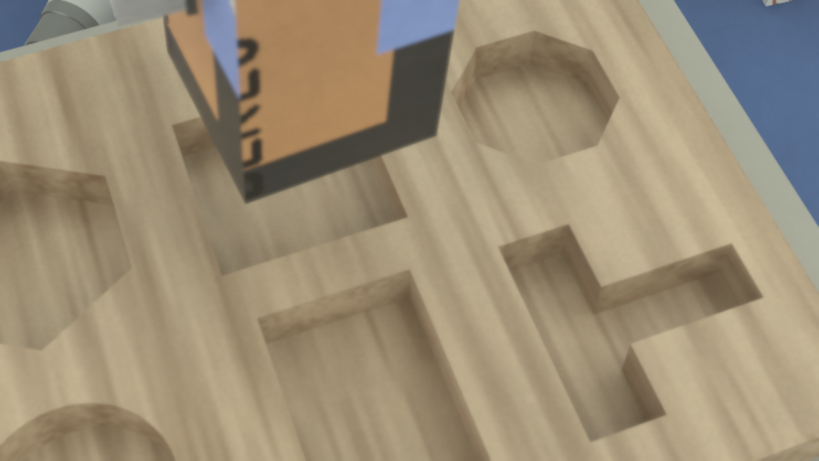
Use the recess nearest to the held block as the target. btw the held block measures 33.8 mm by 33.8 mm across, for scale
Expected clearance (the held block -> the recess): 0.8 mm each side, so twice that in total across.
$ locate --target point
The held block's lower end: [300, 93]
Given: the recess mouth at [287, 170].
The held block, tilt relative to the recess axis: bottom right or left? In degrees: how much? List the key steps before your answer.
Bottom at [300, 93]
20 mm back along its center line: [301, 10]
If it were straight, that would be at [289, 12]
The difference has a component of 11.8 px right
At about 6.56 px/mm, that's 11.8 / 6.56 = 1.8 mm
Its top leans asin(1.8 / 20) = 5° that way, so its bottom points left
So: left, 5 degrees
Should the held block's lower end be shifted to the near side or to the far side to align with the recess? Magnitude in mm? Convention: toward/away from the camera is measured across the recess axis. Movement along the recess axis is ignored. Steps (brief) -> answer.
Bottom at [300, 93], recess at [287, 170]
Gap along the axis ≈ 28.4 mm
Pushed straight in, it lands at [312, 187]
Its miss has a component of 20.8 px to the near side
Scale that way ≈ 4.42 px/mm
Offset = 20.8 / 4.42 = 4.7 mm
So: far side, 4.7 mm
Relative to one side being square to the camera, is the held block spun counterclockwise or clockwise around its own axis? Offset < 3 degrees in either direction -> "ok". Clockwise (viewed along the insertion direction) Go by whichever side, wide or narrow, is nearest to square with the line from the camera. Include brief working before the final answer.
Across its bottom, its midline runs from [204, 125] to [391, 63]
Square to the camera, that would run from [197, 91] to [401, 95]
So it's rolled about 25° counterclockwise
So: counterclockwise
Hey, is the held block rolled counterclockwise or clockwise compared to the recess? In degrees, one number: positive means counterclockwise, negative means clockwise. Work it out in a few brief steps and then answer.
Across its bottom, its midline runs from [204, 125] to [391, 63]
Matched to the recess, that would run from [201, 116] to [395, 71]
So it's rolled about 7° counterclockwise
So: +7
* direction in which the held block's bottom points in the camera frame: [-0.08, 0.54, 0.84]
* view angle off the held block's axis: 39 degrees
